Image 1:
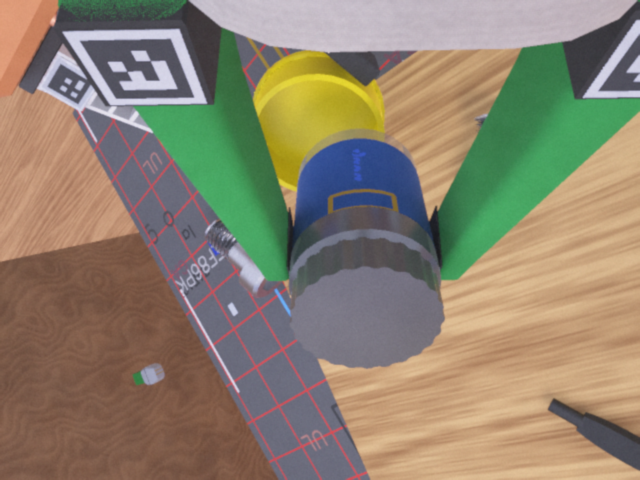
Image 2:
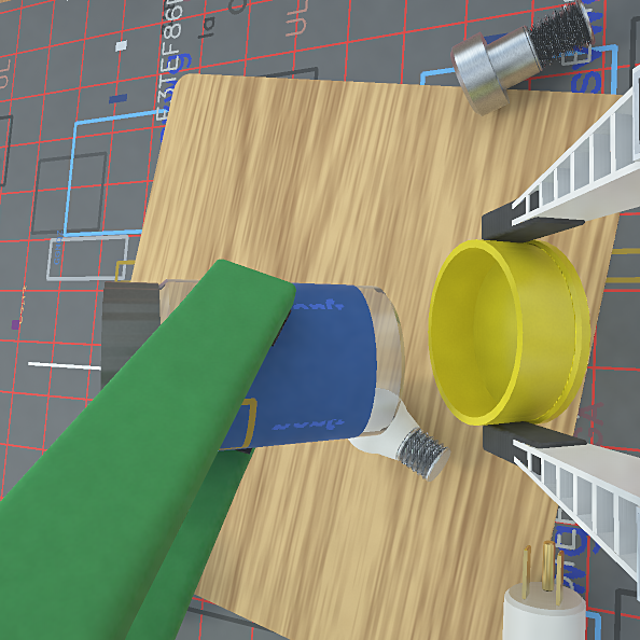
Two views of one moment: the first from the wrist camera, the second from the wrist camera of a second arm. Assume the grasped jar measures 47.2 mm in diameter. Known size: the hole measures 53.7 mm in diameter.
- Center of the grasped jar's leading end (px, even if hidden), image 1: (357, 179)
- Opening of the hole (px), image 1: (316, 139)
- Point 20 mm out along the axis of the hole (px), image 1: (315, 164)
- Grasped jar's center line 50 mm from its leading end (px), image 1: (362, 264)
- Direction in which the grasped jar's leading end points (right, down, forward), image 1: [0.02, -0.65, 0.76]
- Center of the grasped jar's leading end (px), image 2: (377, 359)
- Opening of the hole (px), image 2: (468, 332)
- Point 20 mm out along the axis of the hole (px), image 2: (411, 332)
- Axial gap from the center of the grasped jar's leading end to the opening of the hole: 25.1 mm
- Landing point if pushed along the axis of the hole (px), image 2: (447, 357)
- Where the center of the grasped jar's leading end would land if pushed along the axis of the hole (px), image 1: (355, 147)
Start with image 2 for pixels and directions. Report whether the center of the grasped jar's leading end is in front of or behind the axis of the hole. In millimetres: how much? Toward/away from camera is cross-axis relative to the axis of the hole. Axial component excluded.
Behind, 15.0 mm
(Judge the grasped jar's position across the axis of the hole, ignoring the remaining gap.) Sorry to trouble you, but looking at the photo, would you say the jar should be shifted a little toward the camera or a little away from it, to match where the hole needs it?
toward
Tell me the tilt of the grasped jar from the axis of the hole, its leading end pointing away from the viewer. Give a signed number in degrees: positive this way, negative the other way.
0
